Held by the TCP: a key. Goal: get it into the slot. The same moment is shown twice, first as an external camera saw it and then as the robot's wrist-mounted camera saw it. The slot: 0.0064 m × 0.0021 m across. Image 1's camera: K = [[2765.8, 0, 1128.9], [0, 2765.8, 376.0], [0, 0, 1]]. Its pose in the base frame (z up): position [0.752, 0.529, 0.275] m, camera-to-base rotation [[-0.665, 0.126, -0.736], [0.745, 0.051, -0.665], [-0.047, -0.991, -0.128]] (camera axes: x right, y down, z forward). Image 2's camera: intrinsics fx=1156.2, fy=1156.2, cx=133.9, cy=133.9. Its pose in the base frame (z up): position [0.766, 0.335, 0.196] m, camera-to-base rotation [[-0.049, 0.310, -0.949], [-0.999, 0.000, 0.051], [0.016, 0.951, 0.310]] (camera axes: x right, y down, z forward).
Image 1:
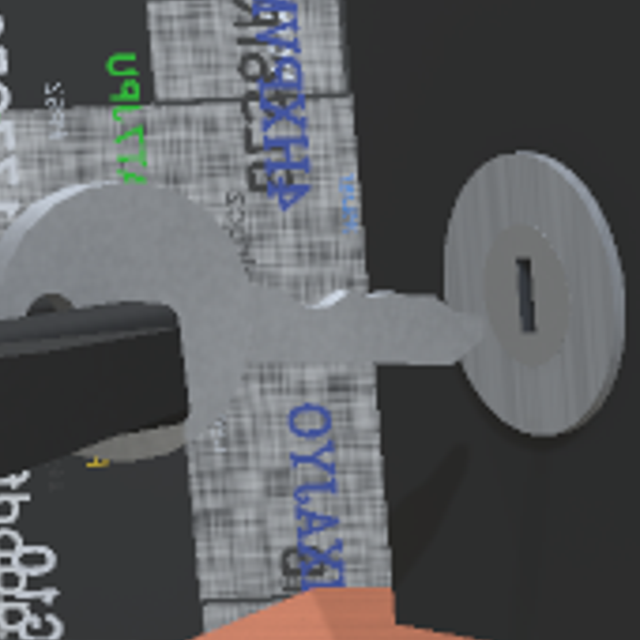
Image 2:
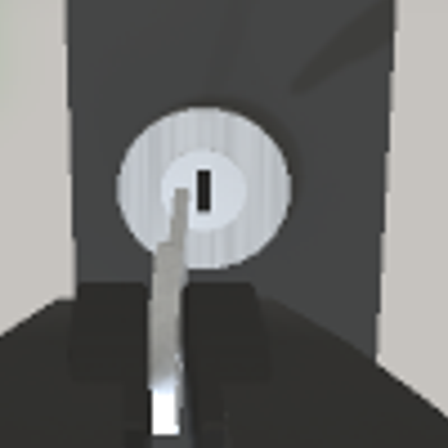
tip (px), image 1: [476, 326]
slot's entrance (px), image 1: [526, 295]
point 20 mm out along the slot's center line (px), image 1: [319, 321]
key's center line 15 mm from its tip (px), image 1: [320, 324]
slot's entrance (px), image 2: [203, 190]
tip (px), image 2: [182, 197]
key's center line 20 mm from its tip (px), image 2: [174, 277]
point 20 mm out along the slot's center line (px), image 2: [204, 247]
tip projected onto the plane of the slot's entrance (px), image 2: [183, 179]
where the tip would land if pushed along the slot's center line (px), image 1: [548, 316]
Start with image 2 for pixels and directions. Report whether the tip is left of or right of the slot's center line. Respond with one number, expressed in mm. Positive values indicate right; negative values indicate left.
-2.9
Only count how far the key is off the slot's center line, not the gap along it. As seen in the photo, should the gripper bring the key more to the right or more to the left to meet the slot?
It should bring it more to the right.
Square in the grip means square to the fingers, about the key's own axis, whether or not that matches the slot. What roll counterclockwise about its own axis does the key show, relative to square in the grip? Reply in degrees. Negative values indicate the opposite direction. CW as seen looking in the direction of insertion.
0
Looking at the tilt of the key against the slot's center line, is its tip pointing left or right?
right
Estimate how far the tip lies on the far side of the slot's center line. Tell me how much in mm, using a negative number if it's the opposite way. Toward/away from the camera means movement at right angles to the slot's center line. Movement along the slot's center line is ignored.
-1.7
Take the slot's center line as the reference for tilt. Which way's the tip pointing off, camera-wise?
Toward the camera.
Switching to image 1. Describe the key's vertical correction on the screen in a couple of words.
Move it up
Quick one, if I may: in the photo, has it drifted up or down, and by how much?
Down, 2.1 mm
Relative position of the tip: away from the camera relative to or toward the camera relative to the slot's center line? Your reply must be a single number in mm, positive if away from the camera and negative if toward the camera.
-2.7
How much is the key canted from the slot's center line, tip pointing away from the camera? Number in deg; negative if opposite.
3
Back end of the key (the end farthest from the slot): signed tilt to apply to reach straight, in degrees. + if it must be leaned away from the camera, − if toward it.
3°
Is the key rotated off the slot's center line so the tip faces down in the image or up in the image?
down
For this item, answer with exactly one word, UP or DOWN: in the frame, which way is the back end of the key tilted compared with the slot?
UP
